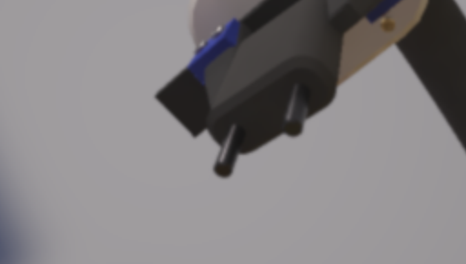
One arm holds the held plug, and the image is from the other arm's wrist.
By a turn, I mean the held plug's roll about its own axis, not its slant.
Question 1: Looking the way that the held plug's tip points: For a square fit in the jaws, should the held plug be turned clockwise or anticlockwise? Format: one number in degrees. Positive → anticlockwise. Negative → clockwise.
-4.0
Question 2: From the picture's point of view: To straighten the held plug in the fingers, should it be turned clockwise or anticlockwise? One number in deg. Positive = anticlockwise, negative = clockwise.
+4.0
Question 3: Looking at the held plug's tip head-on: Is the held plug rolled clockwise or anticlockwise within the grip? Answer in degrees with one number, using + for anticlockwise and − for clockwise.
-4.0
